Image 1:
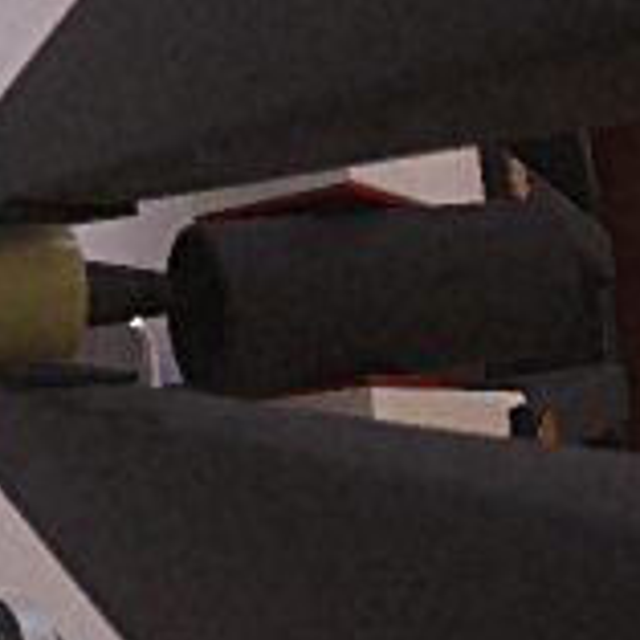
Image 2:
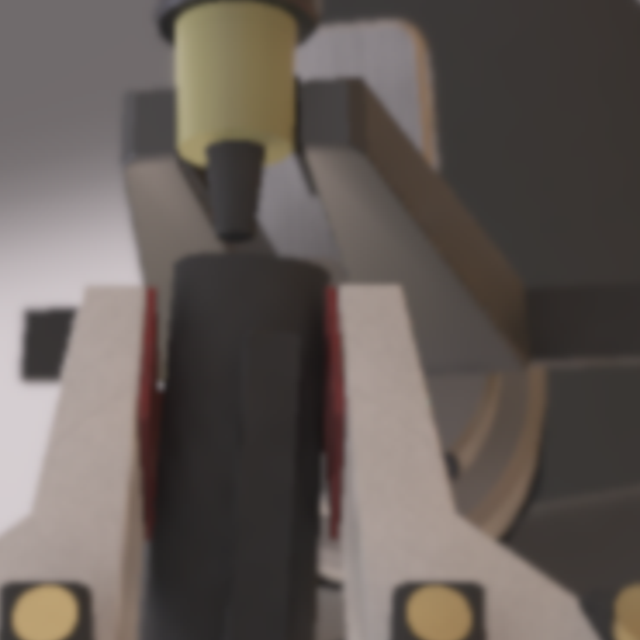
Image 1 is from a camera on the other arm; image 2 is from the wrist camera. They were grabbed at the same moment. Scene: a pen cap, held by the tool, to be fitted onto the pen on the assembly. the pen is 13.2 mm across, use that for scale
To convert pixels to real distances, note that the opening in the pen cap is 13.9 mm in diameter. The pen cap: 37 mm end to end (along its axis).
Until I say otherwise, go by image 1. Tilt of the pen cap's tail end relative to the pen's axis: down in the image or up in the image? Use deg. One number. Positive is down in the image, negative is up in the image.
-5

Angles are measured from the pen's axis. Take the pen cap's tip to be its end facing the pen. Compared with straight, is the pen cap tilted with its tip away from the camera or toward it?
It's tilted with its tip away from the camera.
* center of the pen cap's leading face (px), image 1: [195, 312]
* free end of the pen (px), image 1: [162, 293]
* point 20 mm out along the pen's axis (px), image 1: [353, 291]
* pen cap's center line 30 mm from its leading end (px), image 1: [473, 283]
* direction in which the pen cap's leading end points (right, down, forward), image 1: [-0.96, 0.08, -0.25]
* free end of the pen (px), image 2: [235, 237]
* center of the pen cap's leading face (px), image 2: [252, 267]
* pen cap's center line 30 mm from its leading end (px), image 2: [231, 597]
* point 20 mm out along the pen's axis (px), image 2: [235, 444]
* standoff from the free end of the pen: 3.2 mm
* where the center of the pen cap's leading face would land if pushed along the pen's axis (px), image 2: [252, 237]
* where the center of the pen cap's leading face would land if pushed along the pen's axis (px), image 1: [163, 313]

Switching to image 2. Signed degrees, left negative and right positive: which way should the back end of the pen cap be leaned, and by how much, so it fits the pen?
+4°

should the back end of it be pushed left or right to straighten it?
right
